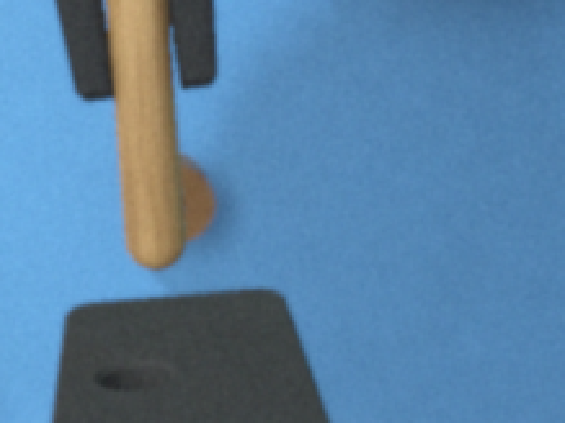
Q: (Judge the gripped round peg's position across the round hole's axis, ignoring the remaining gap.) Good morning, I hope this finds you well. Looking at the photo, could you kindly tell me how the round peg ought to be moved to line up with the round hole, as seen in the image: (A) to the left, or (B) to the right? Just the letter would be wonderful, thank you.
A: A
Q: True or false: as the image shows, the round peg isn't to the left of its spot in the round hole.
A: True
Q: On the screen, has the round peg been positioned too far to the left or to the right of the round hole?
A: It has been positioned too far to the right.
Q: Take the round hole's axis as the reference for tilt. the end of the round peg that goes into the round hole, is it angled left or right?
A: left
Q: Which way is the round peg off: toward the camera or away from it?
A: Away from the camera, 15 mm.
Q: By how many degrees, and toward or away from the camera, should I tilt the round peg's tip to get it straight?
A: 3.0 degrees, toward the camera.
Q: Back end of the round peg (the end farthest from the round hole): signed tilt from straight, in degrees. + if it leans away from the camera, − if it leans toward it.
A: -3.0°
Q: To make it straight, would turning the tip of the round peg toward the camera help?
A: Yes
